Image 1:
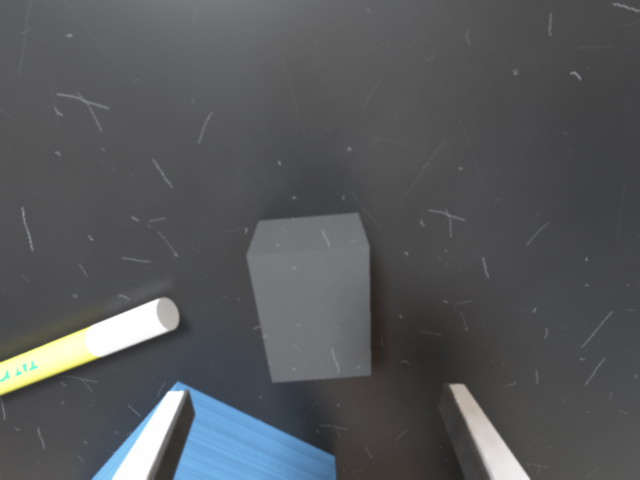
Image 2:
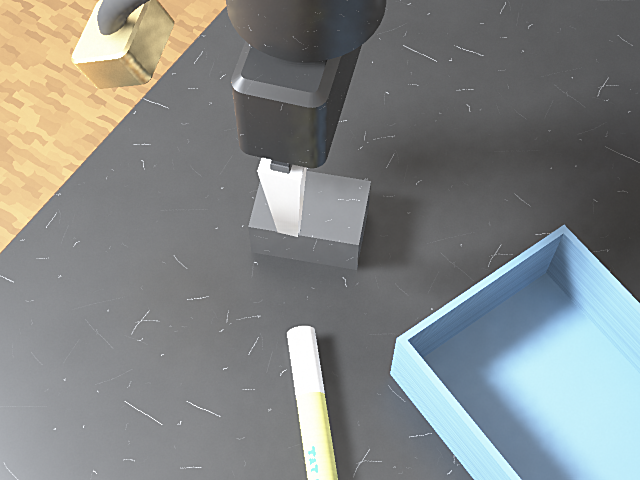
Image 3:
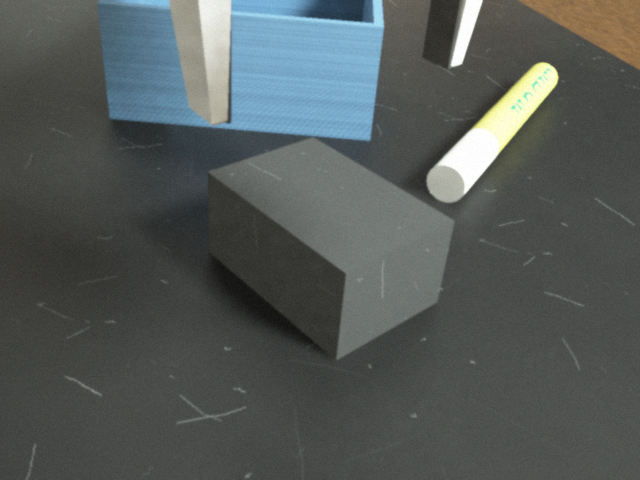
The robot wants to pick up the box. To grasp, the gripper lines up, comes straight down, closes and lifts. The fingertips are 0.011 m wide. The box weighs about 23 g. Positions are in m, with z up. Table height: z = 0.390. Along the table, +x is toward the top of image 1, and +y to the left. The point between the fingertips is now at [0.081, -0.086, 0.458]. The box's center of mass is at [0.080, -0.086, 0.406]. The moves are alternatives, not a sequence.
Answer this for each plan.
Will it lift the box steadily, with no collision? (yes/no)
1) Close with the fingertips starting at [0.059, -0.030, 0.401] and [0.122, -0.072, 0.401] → no
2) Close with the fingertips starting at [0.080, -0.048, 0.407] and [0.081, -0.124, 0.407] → yes
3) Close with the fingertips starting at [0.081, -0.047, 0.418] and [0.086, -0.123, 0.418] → yes
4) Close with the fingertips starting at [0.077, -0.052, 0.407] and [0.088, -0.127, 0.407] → yes
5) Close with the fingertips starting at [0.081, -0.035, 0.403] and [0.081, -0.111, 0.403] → yes
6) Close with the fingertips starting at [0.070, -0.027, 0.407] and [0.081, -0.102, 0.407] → no
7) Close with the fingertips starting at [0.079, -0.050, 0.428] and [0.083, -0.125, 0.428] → no
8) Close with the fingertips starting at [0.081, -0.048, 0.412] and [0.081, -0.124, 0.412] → yes
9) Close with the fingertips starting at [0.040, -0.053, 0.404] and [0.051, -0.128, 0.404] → yes
